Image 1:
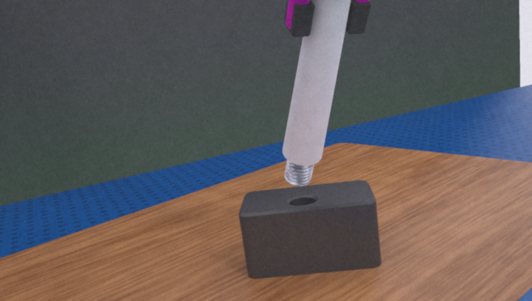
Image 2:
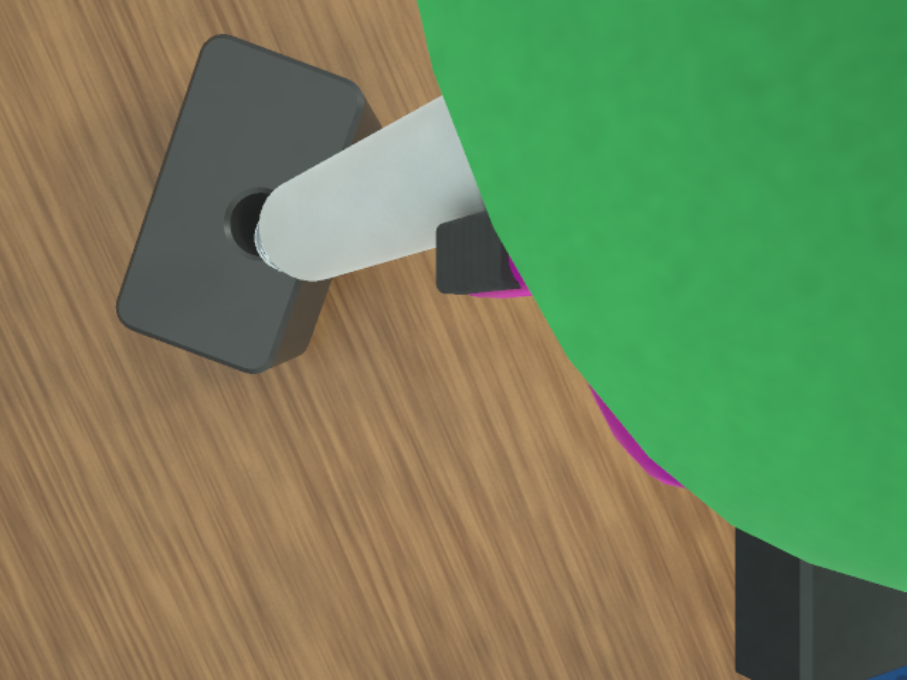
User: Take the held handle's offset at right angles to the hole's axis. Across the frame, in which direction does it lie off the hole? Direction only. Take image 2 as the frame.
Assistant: right
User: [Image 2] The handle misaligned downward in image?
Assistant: Yes
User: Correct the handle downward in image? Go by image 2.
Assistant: No
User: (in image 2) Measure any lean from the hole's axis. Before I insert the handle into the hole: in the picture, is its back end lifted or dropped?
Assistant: Lifted
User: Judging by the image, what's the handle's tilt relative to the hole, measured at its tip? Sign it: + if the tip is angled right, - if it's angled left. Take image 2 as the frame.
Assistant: -29.8°
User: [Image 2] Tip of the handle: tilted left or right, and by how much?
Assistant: Left by 29.8°
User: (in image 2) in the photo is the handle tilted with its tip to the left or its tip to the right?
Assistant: left
